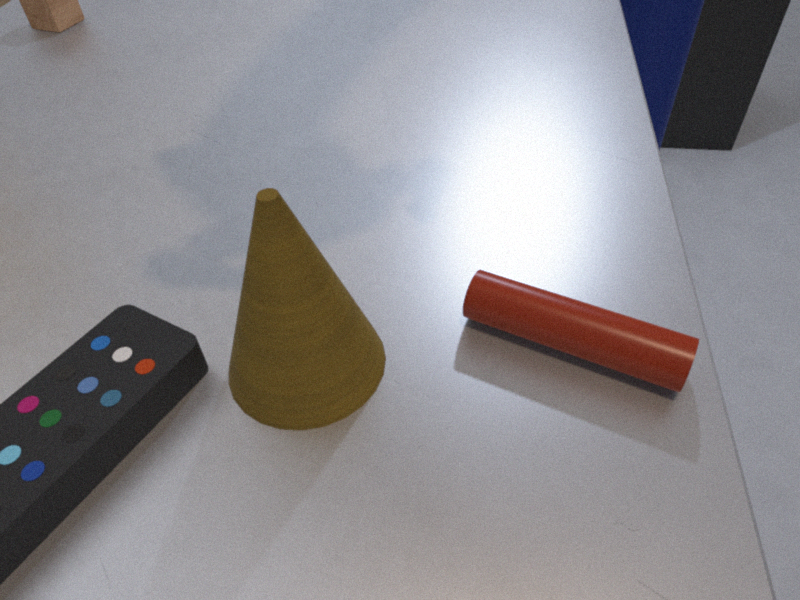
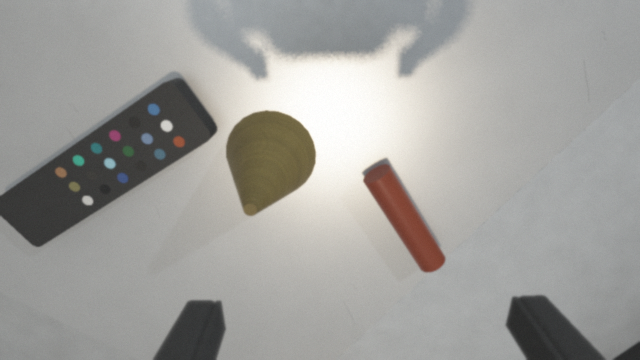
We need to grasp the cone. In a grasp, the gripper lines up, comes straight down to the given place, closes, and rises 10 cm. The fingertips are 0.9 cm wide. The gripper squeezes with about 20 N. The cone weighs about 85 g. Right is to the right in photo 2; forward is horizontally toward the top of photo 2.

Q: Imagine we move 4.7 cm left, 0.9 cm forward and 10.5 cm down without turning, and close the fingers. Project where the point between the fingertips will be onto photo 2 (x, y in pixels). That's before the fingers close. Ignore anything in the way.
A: (250, 148)

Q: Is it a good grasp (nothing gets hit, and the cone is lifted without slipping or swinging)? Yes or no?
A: No

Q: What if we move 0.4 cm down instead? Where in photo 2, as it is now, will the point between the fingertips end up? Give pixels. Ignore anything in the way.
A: (363, 301)

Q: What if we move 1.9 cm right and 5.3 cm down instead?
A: (400, 212)

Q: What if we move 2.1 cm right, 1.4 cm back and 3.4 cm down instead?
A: (413, 273)

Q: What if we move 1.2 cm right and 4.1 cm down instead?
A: (384, 227)

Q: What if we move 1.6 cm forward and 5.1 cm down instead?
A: (351, 175)

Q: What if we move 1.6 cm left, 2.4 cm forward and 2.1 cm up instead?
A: (294, 293)

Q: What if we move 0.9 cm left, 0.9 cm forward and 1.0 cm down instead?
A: (328, 257)
